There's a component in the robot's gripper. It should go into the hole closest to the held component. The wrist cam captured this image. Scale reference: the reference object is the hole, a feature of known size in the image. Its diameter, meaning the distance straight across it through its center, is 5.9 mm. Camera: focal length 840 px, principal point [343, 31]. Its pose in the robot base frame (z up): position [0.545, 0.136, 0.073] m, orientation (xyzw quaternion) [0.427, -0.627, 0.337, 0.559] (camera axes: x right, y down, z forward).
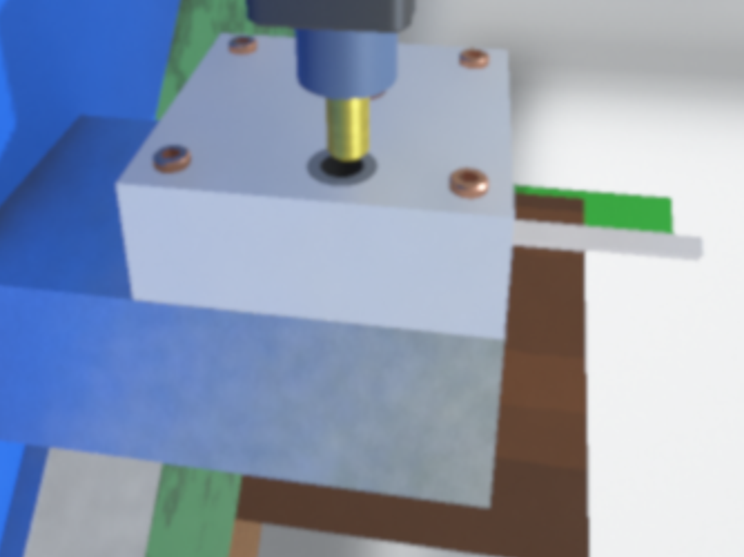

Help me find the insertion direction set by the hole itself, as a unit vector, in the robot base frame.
[-1.00, 0.00, 0.00]

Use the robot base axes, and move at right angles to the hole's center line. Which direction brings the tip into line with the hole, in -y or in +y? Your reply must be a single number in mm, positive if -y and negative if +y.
1.9

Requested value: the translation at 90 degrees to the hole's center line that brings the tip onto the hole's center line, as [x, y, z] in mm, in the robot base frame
[0.0, -1.9, -1.2]

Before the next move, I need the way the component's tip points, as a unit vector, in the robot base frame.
[-1.00, 0.00, 0.01]

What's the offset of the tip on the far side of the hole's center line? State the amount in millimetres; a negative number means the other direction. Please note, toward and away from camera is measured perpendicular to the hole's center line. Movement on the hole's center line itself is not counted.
-2.1

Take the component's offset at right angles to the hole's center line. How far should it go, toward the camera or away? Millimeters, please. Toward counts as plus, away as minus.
-2.1 mm

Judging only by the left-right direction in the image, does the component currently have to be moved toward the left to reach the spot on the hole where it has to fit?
Yes

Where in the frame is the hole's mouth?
[342, 165]

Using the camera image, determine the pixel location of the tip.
[348, 152]

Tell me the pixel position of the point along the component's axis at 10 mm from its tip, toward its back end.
[347, 82]

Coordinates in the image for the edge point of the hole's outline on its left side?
[319, 166]

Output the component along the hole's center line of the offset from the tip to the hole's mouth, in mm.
3.4

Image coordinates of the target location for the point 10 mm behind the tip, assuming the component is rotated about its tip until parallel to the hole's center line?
[347, 82]

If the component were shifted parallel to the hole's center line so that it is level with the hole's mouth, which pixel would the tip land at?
[348, 174]
